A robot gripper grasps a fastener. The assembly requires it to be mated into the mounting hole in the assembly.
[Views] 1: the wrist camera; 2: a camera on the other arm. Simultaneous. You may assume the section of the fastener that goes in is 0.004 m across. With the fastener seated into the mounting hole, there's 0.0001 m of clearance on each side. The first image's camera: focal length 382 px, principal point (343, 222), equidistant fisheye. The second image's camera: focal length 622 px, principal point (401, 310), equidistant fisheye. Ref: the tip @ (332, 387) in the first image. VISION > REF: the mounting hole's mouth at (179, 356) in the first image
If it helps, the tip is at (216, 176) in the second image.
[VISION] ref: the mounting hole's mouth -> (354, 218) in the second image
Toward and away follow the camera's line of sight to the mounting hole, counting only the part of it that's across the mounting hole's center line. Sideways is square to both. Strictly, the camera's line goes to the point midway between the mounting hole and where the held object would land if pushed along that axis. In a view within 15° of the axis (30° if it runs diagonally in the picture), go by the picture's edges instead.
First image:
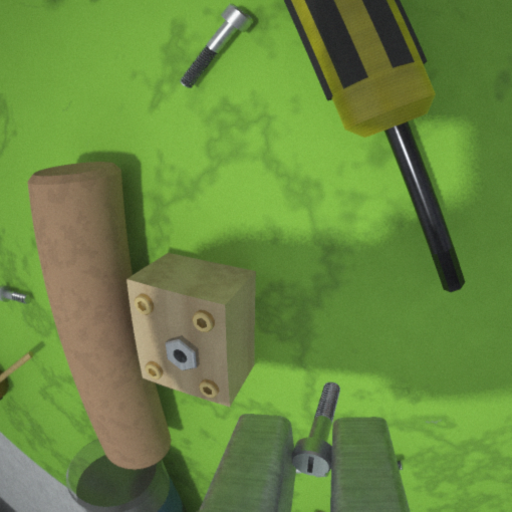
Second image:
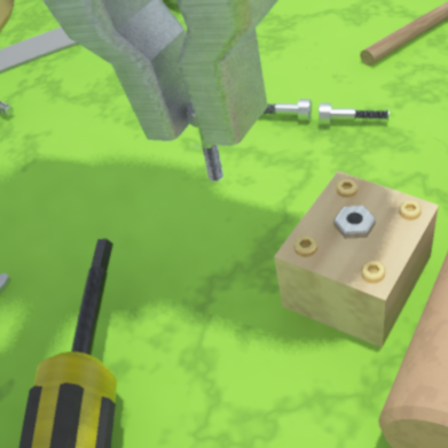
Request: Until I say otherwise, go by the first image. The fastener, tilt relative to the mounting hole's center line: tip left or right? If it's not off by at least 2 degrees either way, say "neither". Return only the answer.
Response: neither

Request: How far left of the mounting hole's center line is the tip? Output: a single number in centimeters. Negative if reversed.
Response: -3.53

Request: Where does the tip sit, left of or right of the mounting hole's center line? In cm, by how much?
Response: 3.53 cm right

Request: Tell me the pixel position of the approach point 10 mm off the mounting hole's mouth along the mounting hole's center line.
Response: (160, 378)

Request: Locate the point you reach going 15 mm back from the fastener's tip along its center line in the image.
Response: (319, 434)

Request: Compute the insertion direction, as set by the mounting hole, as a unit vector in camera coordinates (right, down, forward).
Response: [0.15, -0.27, 0.95]

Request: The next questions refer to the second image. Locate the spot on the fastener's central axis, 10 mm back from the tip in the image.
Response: (210, 147)

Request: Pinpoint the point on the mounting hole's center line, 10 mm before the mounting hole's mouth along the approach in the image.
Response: (354, 188)

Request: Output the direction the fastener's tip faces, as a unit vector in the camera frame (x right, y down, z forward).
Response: [-0.06, 0.57, 0.82]

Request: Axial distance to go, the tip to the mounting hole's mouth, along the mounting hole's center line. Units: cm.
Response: 0.01 cm

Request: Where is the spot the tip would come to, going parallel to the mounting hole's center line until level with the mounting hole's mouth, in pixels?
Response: (216, 177)

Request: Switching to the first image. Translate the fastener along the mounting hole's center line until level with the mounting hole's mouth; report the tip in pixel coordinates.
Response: (332, 387)
